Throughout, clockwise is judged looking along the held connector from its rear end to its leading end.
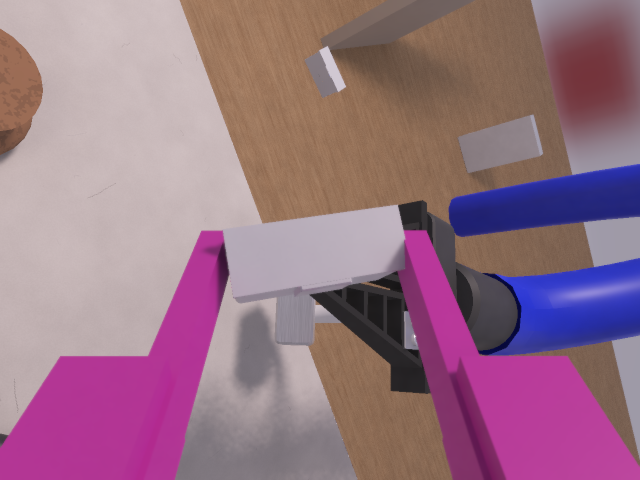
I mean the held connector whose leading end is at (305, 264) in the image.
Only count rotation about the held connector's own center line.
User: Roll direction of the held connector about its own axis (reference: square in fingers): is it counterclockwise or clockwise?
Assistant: counterclockwise
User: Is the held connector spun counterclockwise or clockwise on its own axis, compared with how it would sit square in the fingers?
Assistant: counterclockwise
